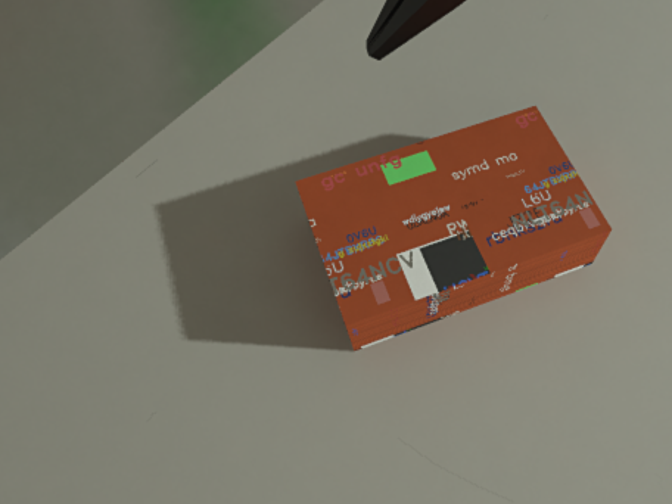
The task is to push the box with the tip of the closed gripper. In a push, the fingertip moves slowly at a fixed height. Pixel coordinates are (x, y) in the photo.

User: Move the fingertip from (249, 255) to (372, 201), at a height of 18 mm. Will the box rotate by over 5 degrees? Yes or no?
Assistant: Yes
